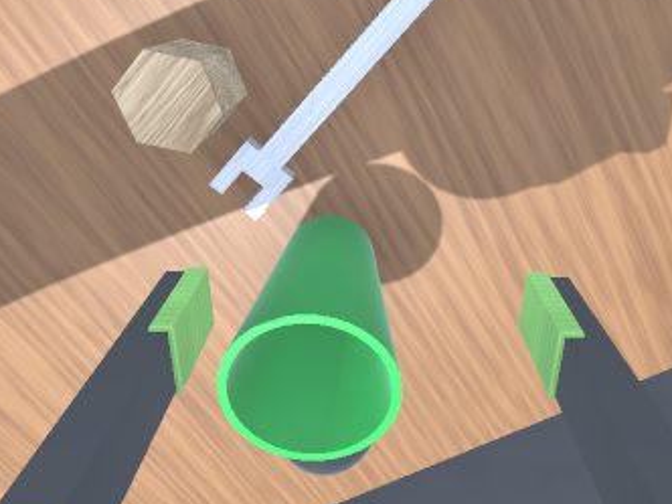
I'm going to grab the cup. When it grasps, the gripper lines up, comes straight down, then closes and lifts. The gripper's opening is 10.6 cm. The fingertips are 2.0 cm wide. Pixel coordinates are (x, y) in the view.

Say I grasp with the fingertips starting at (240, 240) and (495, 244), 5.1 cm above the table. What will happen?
A finger catches its edge, and pushes it aside.
